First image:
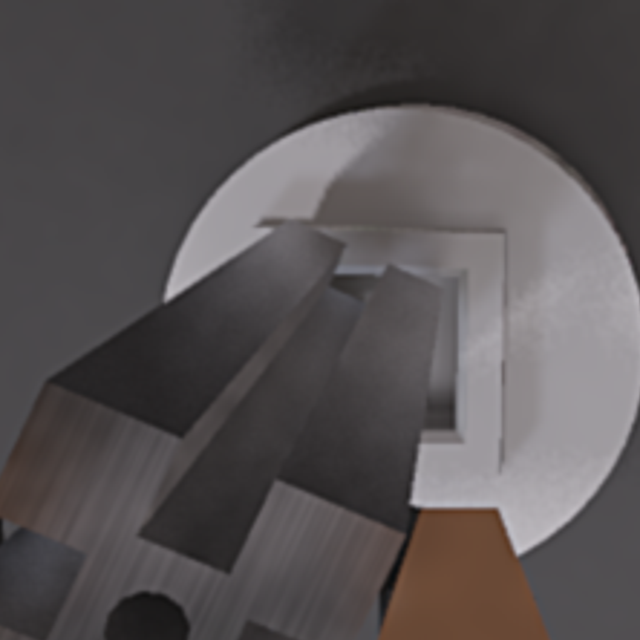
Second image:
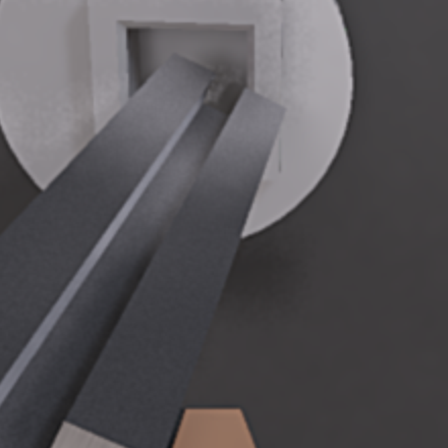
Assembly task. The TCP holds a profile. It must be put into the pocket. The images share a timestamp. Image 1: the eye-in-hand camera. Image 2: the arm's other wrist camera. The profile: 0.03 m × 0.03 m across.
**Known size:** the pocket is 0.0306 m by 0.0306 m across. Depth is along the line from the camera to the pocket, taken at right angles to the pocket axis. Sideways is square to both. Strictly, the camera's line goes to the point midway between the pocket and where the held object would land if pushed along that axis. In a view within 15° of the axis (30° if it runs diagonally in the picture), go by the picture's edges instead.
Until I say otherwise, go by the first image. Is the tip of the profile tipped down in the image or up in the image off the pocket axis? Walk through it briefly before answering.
Tip at (332, 328)
50 mm back along its center line: (294, 389)
If it were straight, that would be at (265, 399)
The difference has a component of 9.5 px up in the image
At about 6.85 px/mm, that's 9.5 / 6.85 = 1.4 mm
Its rear end leans asin(1.4 / 50) = 2° that way, so its tip points down in the image
Final answer: Down
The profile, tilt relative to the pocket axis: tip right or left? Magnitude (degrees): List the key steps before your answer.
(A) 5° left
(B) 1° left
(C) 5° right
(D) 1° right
Tip at (332, 328)
50 mm back along its center line: (294, 389)
If it were straight, that would be at (265, 399)
The difference has a component of 29.3 px right
At about 7.06 px/mm, that's 29.3 / 7.06 = 4.2 mm
Its rear end leans asin(4.2 / 50) = 5° that way, so its tip points left
Final answer: A
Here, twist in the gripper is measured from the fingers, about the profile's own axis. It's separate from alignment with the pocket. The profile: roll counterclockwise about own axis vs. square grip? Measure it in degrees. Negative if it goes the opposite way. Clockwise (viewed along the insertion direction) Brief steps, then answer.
Across its tip, its midline runs from (255, 293) to (408, 362)
Square in the fingers, that would run from (247, 327) to (416, 328)
So it's rolled about 24° clockwise
Final answer: -24
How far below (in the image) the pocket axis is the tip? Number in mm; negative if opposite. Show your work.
Tip at (332, 328), pocket at (376, 355)
Gap along the axis ≈ 12.3 mm
Pushed straight in, it lands at (344, 314)
Its miss has a component of 40.4 px up in the image
Scale that way ≈ 5.14 px/mm
Offset = 40.4 / 5.14 = 7.9 mm
Final answer: -7.9
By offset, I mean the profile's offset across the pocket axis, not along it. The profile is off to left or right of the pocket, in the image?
Left
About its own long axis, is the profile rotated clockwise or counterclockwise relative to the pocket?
Clockwise
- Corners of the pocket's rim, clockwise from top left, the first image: (296, 274), (458, 278), (455, 434), (296, 431)
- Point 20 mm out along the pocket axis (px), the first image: (359, 380)
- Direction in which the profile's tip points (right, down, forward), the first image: [-0.12, -0.09, 0.99]
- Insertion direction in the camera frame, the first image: [-0.03, -0.11, 0.99]
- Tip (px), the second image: (206, 133)
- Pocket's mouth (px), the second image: (186, 90)
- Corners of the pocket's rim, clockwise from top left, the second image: (124, 28), (246, 32), (246, 148), (129, 145)
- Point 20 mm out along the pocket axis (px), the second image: (176, 110)
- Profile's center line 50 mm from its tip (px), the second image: (159, 211)
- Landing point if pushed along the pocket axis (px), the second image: (211, 119)
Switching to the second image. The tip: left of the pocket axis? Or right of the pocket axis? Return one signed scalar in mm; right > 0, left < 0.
+8.6
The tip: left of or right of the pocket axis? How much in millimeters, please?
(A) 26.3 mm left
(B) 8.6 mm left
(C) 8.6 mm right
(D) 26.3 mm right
C
